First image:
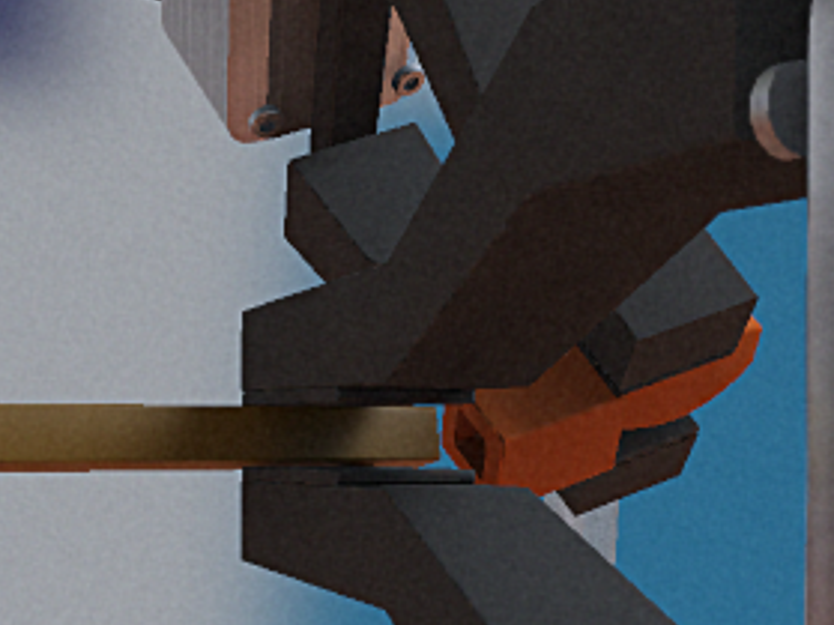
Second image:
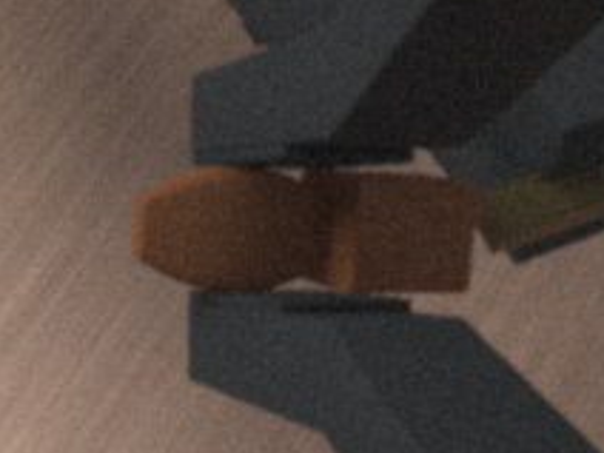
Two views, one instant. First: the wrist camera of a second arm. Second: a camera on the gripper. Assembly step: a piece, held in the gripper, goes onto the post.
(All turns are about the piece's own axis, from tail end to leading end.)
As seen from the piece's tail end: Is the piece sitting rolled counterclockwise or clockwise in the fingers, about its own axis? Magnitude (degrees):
7.4° clockwise
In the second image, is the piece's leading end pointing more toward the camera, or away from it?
Away
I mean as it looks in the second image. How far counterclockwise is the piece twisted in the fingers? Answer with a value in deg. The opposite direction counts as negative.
-7.4
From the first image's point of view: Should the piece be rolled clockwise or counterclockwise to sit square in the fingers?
Clockwise
